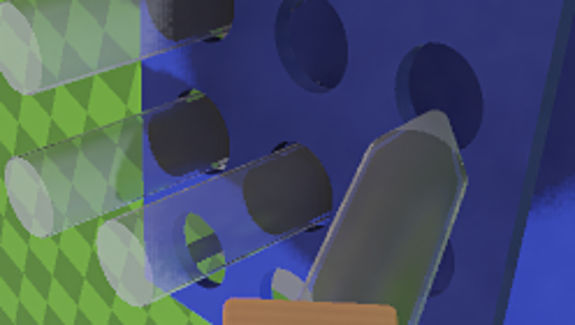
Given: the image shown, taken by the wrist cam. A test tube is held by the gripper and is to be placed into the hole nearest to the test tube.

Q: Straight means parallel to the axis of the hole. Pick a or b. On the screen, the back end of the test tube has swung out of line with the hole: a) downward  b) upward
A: a

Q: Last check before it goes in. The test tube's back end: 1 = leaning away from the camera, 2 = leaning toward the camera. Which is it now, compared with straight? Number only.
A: 2

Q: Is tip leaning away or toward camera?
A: away

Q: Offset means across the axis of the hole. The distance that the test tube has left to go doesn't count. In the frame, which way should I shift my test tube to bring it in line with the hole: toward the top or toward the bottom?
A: top

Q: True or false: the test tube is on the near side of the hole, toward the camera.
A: True

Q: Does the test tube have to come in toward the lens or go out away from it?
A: out

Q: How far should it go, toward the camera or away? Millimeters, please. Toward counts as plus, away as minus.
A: -3.5 mm
